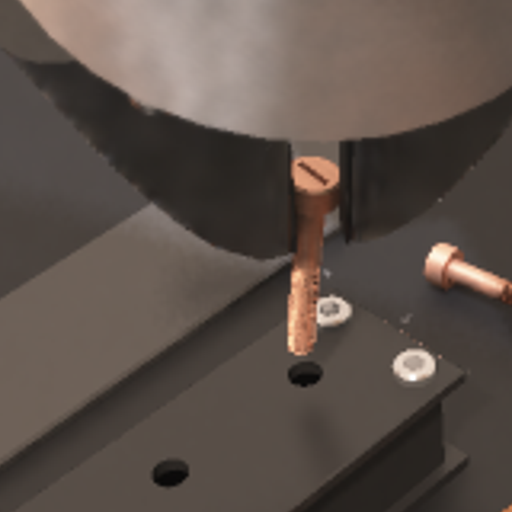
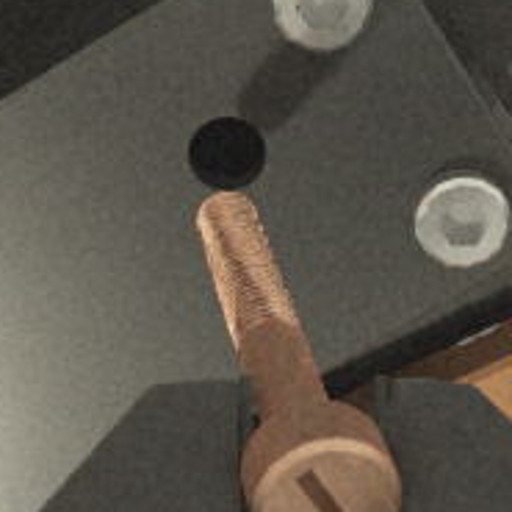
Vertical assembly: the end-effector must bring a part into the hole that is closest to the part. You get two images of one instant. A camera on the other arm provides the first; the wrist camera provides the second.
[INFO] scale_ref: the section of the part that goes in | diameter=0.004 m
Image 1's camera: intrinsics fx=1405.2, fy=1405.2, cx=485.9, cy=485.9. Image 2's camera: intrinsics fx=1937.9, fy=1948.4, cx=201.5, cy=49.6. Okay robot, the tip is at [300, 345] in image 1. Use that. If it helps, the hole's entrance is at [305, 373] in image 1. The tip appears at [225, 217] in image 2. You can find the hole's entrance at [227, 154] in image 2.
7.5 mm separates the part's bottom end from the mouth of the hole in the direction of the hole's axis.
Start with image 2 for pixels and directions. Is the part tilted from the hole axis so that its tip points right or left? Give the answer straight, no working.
Left
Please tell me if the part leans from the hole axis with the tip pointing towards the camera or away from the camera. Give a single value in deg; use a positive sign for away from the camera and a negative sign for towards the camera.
-5
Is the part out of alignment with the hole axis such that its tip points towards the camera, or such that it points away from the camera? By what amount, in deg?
Towards, 5°
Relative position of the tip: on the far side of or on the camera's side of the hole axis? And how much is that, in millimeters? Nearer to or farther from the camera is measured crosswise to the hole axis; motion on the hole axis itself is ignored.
Far side, 1.5 mm
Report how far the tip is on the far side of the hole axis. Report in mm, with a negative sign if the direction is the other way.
+1.5
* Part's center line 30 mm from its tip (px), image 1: [312, 186]
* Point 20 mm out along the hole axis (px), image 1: [290, 273]
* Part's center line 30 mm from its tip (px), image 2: [320, 483]
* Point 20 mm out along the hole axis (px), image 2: [231, 275]
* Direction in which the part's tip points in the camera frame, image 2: [-0.15, -0.37, 0.92]
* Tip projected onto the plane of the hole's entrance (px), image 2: [224, 175]
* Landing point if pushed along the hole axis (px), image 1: [306, 381]
